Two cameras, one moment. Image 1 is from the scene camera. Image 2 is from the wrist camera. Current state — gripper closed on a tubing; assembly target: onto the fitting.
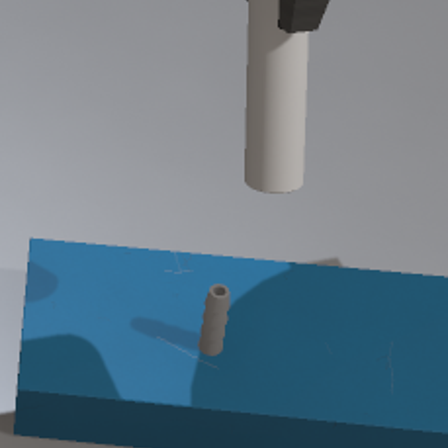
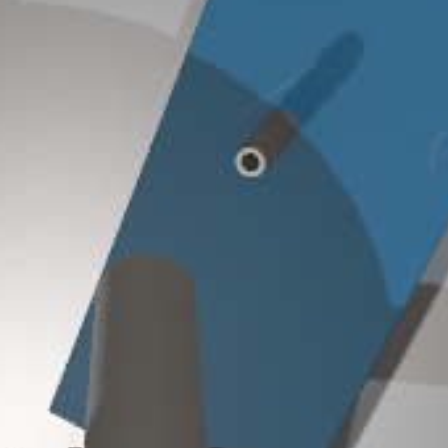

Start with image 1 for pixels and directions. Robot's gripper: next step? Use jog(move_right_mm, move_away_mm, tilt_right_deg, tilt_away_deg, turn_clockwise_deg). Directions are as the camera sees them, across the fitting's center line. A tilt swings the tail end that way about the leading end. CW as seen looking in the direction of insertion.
jog(-6.3, -0.1, 8, -18, 0)
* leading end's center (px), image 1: [273, 182]
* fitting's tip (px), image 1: [219, 291]
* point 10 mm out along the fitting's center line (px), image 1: [225, 254]
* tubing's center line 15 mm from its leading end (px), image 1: [276, 105]
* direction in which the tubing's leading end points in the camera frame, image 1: [0.05, 0.94, 0.32]
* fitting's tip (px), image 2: [250, 162]
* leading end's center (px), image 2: [146, 297]
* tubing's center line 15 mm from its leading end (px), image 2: [145, 370]
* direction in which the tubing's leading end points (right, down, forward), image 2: [0.00, -0.41, 0.91]
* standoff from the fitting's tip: 30.1 mm
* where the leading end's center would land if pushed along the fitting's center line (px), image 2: [226, 201]
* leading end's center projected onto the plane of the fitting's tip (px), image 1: [252, 297]

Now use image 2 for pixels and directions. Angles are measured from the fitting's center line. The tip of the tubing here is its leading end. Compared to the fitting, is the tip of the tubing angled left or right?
Left.
